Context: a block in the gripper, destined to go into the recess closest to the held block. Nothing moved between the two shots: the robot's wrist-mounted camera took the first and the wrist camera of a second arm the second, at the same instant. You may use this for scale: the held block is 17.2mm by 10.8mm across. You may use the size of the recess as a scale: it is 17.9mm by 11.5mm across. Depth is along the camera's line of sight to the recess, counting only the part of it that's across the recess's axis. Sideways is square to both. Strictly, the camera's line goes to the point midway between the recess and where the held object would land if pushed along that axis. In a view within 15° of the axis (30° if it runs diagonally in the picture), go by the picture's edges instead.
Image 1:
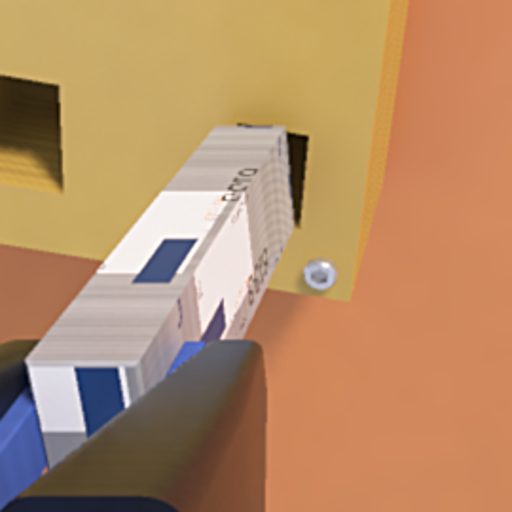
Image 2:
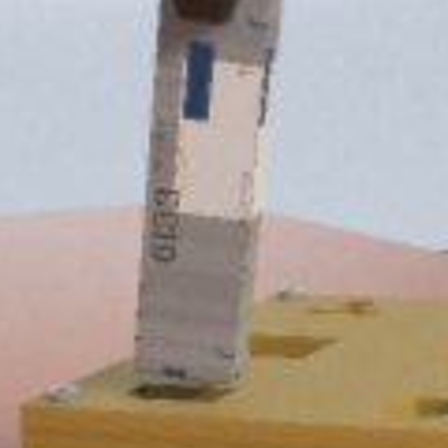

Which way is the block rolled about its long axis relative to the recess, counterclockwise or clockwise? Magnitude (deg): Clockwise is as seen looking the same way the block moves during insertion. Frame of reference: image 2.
11° counterclockwise
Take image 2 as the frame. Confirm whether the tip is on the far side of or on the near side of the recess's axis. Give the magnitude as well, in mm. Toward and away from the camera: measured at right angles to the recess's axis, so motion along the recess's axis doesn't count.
0.5 mm to the far side
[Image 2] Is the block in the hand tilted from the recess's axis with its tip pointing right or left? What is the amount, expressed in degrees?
7° left
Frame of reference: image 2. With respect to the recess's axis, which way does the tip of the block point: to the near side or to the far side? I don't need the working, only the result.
Far side
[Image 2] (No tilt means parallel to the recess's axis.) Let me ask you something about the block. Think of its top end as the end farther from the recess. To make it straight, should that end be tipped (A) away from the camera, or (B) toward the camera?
A
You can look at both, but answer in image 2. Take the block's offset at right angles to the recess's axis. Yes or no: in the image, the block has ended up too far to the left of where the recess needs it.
No
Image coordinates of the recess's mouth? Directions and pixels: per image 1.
[269, 177]
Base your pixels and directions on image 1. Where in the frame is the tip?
[256, 176]
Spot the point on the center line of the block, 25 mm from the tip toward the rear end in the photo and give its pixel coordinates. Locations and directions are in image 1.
[214, 244]
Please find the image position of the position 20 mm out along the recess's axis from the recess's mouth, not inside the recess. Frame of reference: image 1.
[237, 244]
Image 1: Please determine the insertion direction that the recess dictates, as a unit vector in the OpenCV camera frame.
[0.03, -0.50, 0.86]
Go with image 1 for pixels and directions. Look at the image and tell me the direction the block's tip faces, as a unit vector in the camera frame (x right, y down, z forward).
[0.00, -0.38, 0.92]
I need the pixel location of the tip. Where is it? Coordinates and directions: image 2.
[189, 371]
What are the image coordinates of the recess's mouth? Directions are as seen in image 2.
[177, 392]
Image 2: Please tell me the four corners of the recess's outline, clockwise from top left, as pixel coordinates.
[115, 396], [144, 383], [238, 388], [211, 402]
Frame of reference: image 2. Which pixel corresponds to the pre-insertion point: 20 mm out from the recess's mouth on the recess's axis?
[172, 273]
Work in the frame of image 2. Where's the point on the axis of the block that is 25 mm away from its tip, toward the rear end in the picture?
[202, 222]
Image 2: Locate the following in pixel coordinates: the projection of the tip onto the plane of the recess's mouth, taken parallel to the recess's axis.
[190, 391]
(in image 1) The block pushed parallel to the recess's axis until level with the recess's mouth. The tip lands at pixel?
[261, 166]
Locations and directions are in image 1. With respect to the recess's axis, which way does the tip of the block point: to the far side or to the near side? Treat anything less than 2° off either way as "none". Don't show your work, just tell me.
Far side
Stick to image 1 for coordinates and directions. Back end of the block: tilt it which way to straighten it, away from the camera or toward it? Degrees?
Away from the camera, 8°
